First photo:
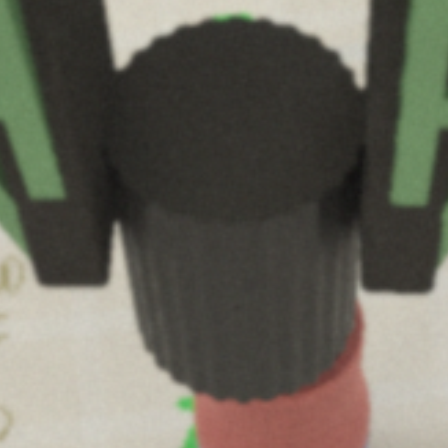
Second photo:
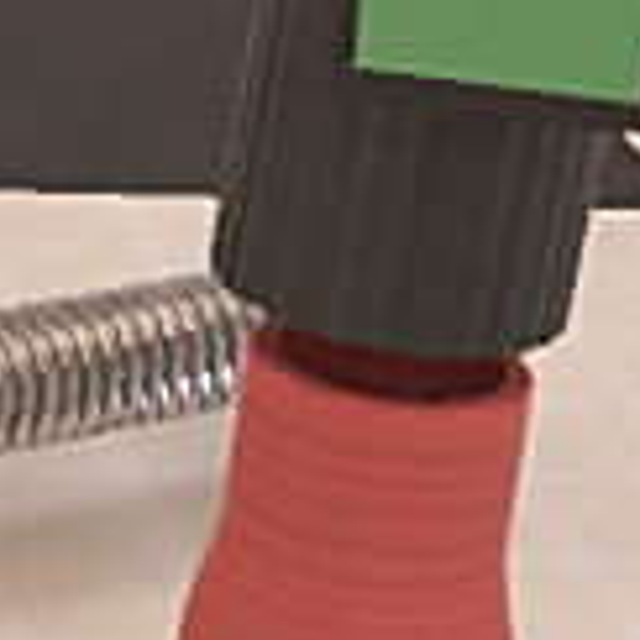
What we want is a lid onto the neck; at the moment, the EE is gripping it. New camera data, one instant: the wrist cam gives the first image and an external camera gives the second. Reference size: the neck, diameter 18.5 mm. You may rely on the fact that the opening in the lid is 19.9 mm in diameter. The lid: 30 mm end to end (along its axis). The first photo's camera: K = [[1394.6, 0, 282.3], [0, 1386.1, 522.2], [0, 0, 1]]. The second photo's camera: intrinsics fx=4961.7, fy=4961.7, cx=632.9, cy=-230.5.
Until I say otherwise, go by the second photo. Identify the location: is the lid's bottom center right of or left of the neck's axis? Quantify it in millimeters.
left, 0.9 mm
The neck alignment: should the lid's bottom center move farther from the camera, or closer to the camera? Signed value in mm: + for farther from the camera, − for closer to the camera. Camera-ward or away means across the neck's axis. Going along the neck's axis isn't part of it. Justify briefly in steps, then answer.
The second photo: bottom at (388, 288), neck at (391, 356)
The first photo: bottom at (245, 308), neck at (280, 323)
Let g be the gap along the axis, d the offset away from the second photo's camera, and s the offset to the right in the second photo
s ≈ -0.9 mm
In the second photo it looks 4.2 mm out along the axis: 0.94 g + 0.35 d = 4.2
In the first photo it looks -3.6 mm across the axis (right is positive): -0.97 d + 0.26 s = -3.6
Solving: g = 3.2 mm, d = 3.5 mm
Final answer: -3.5
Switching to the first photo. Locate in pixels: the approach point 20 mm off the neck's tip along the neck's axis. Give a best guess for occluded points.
(277, 216)
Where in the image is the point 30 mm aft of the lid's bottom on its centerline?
(234, 117)
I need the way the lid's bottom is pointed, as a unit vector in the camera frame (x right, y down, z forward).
[0.01, 0.42, 0.91]
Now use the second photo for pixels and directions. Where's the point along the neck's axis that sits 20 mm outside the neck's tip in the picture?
(438, 58)
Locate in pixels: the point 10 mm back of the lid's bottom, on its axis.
(417, 141)
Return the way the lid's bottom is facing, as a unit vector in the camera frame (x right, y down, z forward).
[-0.20, 0.96, 0.22]
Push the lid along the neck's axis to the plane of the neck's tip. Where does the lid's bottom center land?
(381, 335)
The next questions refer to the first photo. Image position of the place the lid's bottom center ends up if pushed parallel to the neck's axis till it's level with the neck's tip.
(246, 324)
